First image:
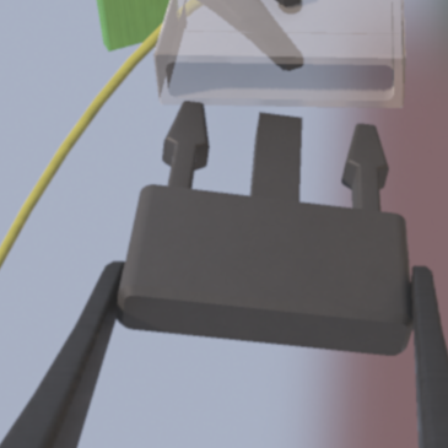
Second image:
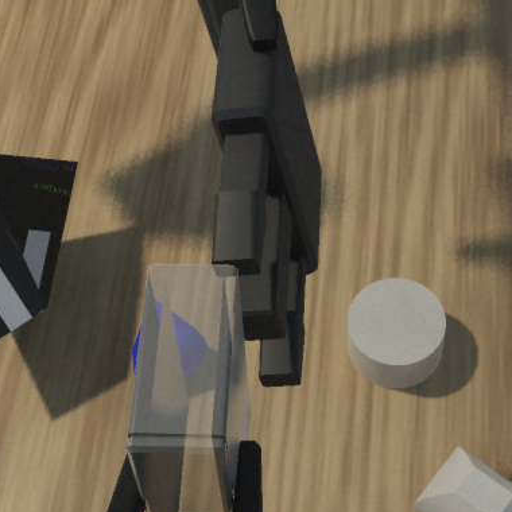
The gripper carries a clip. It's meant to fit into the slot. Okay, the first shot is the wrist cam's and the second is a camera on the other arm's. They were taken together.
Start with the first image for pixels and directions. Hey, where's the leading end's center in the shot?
(278, 126)
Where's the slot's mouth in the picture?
(280, 81)
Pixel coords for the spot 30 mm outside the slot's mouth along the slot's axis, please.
(265, 200)
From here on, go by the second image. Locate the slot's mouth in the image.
(204, 345)
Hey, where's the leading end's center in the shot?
(259, 328)
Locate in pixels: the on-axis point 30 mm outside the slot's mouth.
(219, 173)
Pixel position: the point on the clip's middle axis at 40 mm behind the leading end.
(274, 116)
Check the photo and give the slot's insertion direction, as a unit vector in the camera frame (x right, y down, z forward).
[-0.03, 0.81, -0.58]
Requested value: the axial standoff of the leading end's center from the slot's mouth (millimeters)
2.8 mm
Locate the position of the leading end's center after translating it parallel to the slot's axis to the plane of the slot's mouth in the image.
(258, 345)
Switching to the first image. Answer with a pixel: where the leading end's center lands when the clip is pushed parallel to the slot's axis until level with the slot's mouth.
(279, 116)
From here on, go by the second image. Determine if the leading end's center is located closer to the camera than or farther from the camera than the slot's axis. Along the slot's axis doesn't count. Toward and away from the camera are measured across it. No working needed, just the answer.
Closer
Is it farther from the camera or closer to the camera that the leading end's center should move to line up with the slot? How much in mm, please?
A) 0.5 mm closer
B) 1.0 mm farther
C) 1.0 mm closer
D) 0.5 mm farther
B
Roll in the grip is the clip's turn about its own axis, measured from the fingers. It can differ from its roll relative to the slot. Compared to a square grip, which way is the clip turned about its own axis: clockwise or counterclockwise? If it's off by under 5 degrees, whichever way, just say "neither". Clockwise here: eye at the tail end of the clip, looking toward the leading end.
Clockwise
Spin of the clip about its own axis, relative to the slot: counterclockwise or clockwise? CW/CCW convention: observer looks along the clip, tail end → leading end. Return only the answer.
Clockwise
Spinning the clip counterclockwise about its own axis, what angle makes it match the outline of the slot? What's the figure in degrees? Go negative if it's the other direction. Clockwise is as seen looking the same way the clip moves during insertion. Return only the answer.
10
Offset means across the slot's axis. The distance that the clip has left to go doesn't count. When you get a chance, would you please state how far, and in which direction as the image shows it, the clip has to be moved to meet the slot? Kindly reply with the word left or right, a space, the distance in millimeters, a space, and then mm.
left 7.4 mm
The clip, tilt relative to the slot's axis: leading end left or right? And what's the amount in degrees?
Left, 1 degree
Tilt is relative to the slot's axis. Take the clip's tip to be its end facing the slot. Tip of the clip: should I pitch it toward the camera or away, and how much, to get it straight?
Away, 2°
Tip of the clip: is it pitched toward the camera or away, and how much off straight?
Toward, 2°
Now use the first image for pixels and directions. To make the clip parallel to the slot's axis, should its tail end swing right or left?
Left
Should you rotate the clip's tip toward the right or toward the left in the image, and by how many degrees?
Toward the right, 2°
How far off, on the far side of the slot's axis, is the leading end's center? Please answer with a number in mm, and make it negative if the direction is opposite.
7.5
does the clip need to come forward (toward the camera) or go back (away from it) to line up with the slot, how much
forward, 7.5 mm
